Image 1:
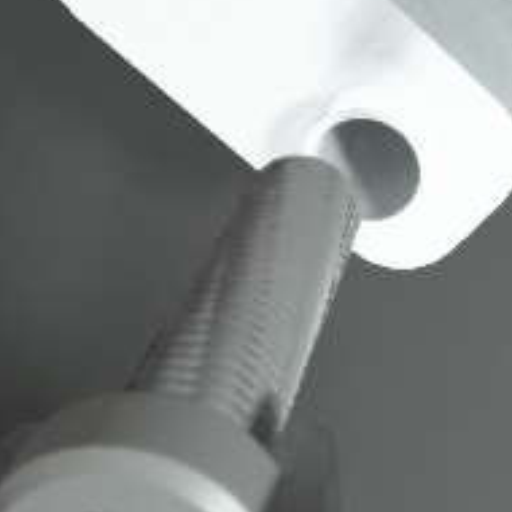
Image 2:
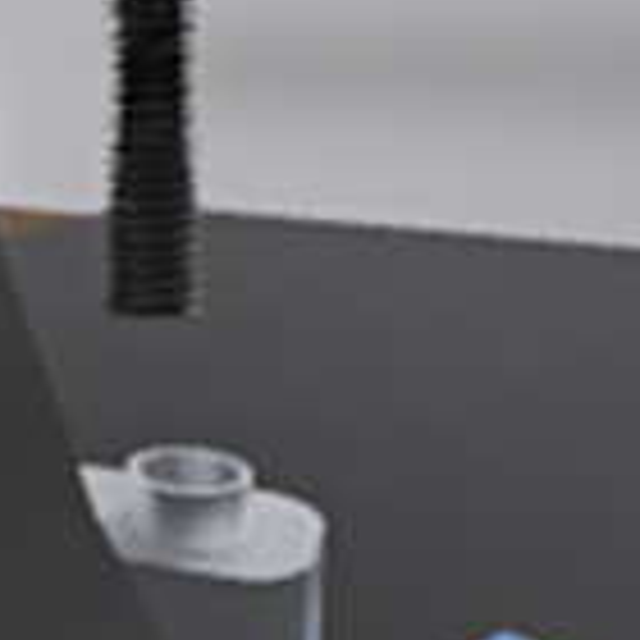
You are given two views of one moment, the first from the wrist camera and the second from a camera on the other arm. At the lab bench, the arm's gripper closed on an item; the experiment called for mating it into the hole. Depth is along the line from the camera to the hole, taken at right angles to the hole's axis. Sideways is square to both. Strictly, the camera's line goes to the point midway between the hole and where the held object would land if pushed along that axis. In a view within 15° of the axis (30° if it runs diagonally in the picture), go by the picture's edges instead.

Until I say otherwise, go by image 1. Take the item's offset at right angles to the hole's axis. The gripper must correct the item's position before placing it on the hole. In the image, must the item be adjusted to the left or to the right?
To the right

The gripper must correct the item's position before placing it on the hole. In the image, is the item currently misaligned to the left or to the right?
To the left

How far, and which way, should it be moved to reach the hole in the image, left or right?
6 mm right

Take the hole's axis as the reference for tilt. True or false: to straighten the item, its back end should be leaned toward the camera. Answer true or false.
false

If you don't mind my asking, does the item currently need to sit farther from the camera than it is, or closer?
farther

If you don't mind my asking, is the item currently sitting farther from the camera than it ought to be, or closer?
closer
